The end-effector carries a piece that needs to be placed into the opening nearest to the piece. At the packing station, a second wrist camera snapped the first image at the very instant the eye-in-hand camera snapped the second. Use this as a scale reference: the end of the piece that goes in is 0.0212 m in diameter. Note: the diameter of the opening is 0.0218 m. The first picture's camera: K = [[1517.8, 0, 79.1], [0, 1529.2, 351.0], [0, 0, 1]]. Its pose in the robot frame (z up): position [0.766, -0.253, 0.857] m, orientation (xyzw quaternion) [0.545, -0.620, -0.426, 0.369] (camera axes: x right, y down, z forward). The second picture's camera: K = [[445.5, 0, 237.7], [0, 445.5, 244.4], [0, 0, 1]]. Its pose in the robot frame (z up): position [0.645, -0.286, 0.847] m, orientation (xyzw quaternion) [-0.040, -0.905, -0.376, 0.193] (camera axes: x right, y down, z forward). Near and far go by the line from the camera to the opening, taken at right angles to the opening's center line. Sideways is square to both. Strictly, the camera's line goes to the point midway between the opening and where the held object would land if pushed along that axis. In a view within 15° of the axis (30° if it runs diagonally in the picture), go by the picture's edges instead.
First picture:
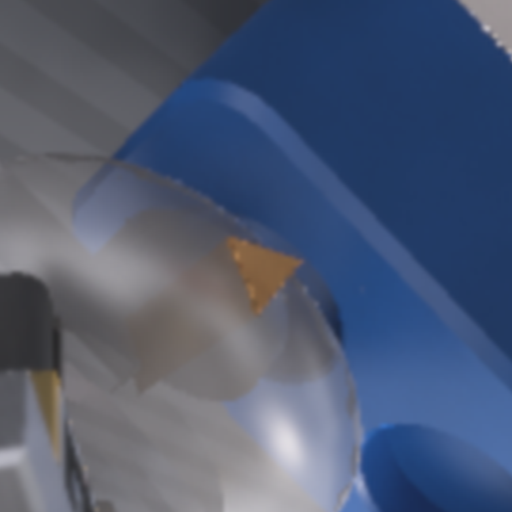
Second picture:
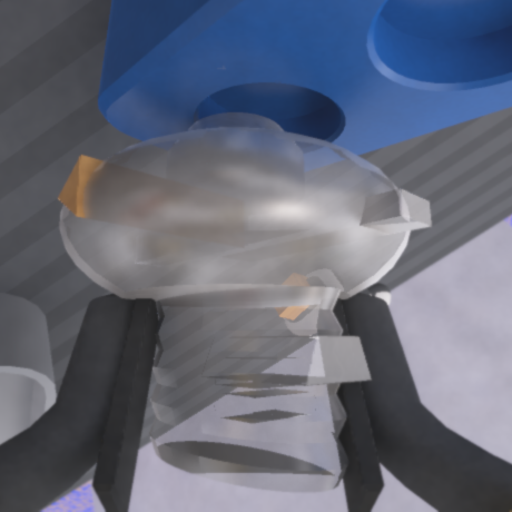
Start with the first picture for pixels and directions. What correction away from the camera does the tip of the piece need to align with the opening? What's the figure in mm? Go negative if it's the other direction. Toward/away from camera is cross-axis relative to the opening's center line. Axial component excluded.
2.9

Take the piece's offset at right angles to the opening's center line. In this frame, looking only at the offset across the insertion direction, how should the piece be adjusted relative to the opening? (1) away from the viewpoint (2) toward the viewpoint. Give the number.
1

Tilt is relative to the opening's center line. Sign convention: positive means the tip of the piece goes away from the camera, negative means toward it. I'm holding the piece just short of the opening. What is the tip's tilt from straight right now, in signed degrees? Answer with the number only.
-3

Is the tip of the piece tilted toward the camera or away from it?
toward

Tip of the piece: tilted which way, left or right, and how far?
2° to the left

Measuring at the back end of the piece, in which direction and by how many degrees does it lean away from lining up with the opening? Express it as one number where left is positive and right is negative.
-2°
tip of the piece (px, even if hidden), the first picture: [222, 263]
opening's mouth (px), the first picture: [249, 299]
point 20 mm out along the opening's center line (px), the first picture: [144, 418]
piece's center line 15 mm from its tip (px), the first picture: [143, 357]
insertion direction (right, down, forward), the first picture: [0.59, -0.62, 0.52]
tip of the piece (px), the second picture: [235, 136]
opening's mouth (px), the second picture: [268, 125]
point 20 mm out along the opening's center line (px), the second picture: [262, 252]
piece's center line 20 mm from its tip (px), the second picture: [235, 260]
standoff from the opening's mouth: 1.0 mm
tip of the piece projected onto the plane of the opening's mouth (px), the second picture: [235, 130]
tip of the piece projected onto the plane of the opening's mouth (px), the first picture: [227, 257]
